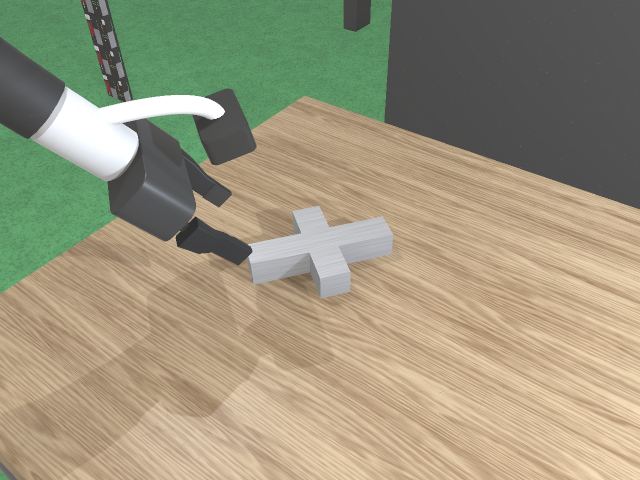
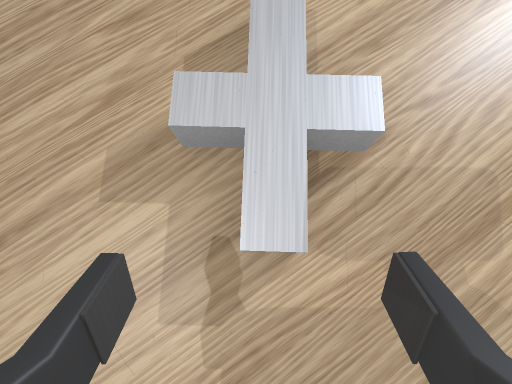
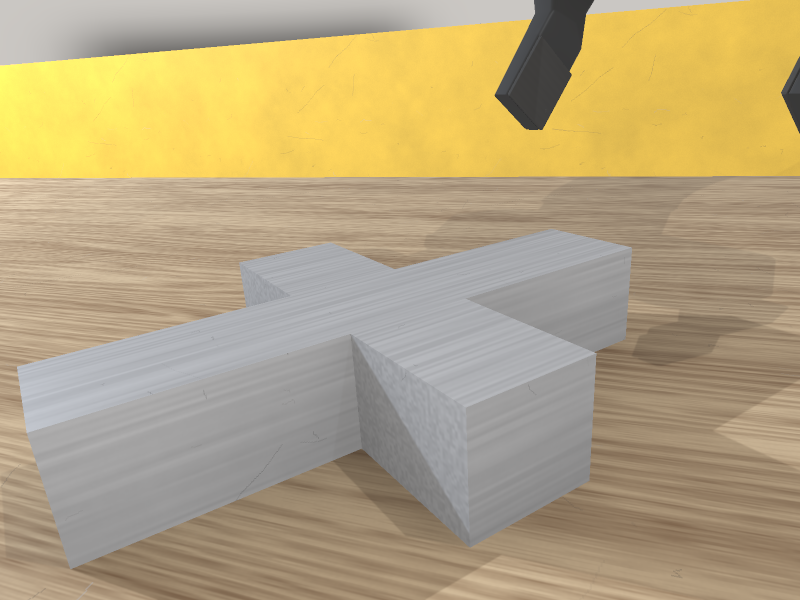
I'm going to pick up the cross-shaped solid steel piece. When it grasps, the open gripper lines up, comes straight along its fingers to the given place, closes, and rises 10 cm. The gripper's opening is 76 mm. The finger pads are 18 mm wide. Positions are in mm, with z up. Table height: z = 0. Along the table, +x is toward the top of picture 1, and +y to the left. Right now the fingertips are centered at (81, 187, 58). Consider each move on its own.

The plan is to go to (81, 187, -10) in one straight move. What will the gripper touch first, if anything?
The table

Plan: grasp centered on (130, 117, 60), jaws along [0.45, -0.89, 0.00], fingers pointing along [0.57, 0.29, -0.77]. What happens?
The fingers miss it, and close on air.
